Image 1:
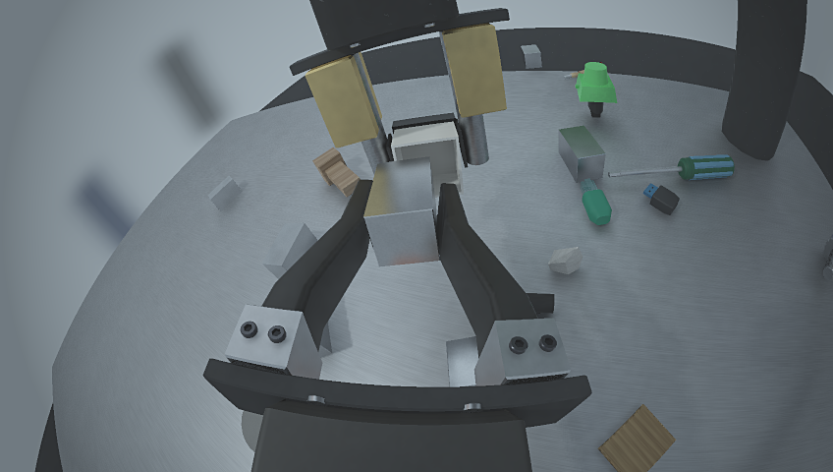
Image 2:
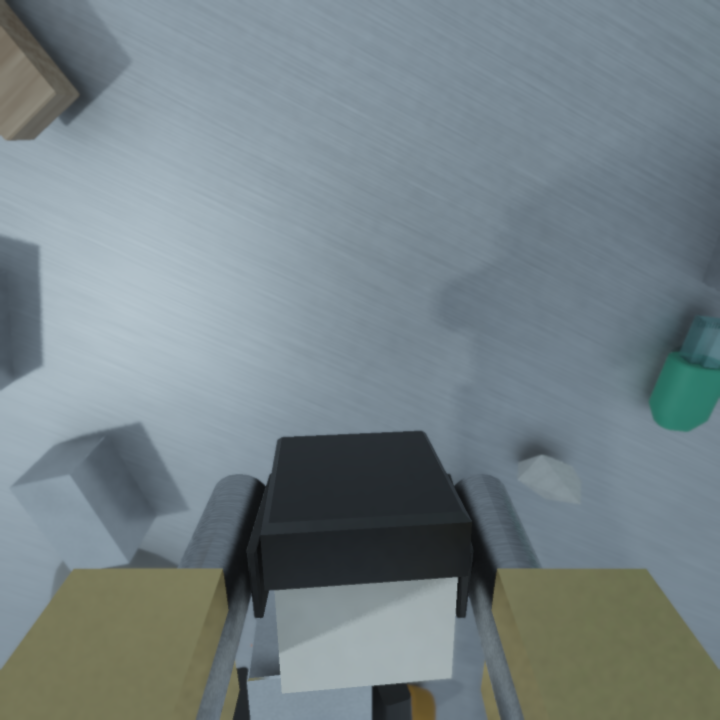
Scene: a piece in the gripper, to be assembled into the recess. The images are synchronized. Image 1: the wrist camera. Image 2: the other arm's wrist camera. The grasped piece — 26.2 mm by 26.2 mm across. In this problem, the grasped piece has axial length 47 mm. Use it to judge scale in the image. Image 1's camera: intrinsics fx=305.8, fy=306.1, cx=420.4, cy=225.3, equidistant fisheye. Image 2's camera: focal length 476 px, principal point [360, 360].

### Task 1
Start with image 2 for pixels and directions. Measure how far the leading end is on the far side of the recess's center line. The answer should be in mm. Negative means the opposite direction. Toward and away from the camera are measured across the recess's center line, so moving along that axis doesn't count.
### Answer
3.0
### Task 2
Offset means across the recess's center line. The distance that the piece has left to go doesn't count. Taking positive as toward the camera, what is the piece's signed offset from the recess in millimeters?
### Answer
-3.0 mm
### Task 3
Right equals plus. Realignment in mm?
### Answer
11.8 mm
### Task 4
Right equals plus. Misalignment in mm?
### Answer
-11.8 mm
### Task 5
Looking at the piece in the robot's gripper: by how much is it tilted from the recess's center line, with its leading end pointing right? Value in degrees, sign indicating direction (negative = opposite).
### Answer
0
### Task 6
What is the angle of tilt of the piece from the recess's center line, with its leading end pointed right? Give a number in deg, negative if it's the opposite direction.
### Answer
0
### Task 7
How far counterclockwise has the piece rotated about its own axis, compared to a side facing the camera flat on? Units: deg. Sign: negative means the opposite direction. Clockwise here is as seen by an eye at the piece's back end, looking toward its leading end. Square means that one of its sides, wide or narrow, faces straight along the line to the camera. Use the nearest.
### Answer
2
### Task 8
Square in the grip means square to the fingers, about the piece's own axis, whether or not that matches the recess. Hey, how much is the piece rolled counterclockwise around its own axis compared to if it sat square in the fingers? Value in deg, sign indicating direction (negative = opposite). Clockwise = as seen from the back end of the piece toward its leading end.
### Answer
11
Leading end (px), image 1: [407, 182]
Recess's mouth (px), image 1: [429, 170]
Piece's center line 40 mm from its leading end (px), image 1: [404, 230]
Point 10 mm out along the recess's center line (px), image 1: [429, 179]
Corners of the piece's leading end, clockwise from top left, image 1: [377, 163], [429, 156], [435, 200], [387, 206]
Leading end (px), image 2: [309, 623]
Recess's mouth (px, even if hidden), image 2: [360, 617]
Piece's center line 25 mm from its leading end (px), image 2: [313, 703]
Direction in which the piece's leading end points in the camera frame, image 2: [-0.01, -0.96, -0.28]
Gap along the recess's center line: 3.8 mm
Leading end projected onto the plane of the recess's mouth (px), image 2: [309, 610]
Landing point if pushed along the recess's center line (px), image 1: [407, 178]
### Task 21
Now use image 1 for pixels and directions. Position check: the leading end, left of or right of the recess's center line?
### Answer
Left
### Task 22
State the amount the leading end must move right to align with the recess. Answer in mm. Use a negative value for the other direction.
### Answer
11.1
